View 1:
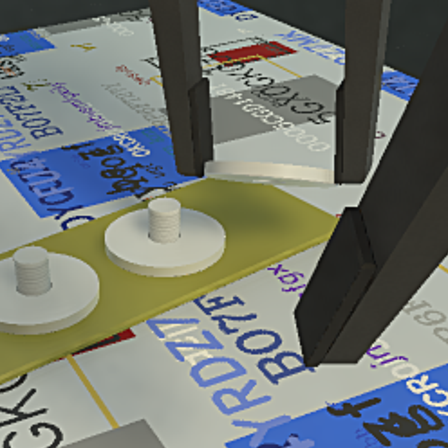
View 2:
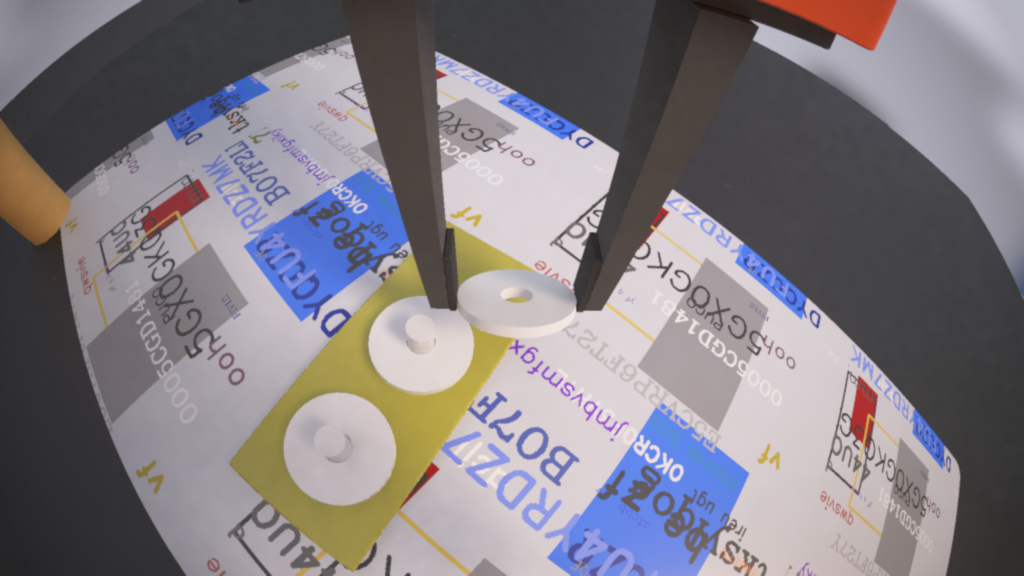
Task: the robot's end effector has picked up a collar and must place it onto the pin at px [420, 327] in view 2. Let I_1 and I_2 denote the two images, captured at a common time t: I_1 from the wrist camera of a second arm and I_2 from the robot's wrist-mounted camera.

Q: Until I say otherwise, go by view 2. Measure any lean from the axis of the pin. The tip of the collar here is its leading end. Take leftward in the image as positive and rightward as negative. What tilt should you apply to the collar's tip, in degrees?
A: 7°
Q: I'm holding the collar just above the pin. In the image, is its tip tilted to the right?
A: Yes
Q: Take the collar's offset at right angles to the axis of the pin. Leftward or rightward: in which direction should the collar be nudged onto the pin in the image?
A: Leftward
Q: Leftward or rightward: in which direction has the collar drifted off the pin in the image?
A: Rightward
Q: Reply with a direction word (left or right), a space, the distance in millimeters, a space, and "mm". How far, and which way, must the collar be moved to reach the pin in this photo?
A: left 32 mm
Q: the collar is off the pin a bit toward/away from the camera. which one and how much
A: away, 8 mm
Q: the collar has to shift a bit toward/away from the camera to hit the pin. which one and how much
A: toward, 8 mm
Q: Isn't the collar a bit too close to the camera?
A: No
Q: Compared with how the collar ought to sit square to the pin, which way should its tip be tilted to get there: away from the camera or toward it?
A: Away from the camera
